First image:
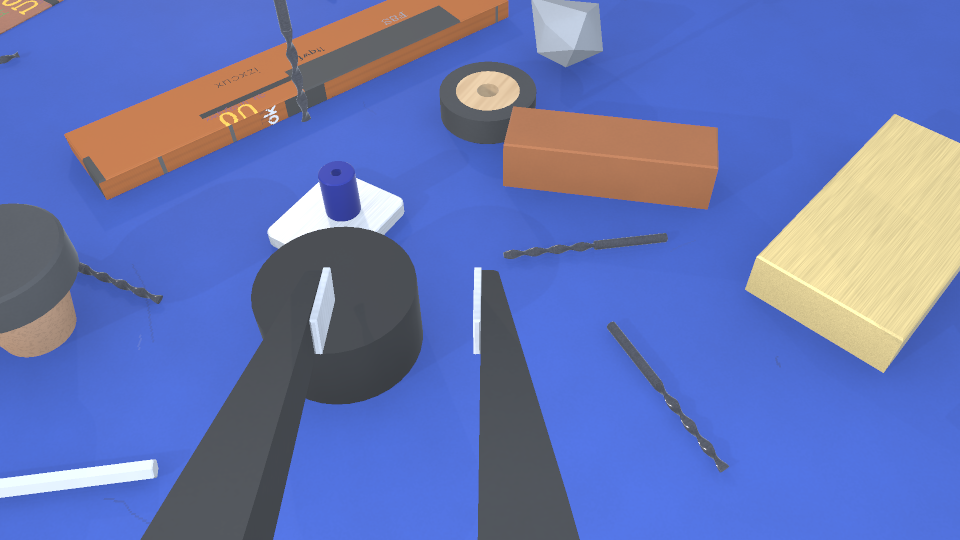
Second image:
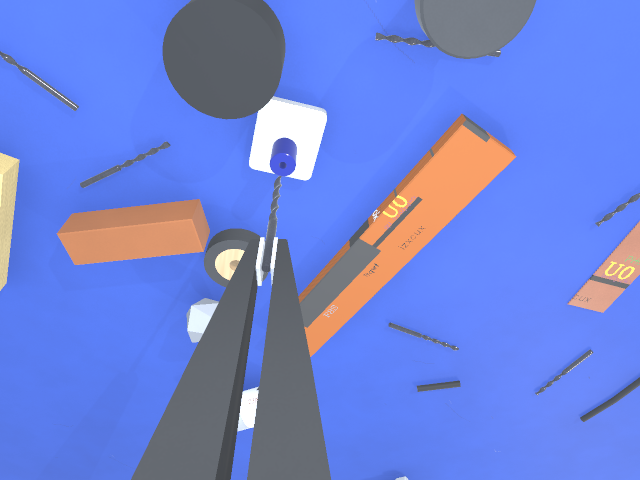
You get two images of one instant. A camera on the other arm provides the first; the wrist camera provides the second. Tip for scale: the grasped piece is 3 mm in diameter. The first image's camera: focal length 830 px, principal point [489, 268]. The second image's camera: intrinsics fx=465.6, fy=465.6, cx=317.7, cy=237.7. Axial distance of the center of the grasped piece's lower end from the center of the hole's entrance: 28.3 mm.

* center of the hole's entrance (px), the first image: [336, 172]
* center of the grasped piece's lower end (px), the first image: [306, 119]
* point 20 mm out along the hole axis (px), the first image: [326, 123]
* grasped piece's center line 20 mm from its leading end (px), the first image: [293, 61]
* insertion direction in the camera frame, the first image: [0.01, 0.65, 0.76]
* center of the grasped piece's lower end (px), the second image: [278, 178]
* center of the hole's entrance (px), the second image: [282, 165]
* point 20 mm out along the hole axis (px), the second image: [279, 188]
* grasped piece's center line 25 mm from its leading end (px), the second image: [273, 214]
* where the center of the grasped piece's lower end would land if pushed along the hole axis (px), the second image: [283, 146]
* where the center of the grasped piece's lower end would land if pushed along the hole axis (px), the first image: [322, 191]
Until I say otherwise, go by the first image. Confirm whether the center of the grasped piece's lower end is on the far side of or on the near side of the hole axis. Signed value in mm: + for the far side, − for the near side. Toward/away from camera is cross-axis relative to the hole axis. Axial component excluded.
-7.4
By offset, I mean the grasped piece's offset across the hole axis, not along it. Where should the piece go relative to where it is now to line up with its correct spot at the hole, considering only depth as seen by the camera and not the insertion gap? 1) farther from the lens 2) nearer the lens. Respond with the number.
1
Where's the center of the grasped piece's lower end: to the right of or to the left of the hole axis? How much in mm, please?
5.5 mm left
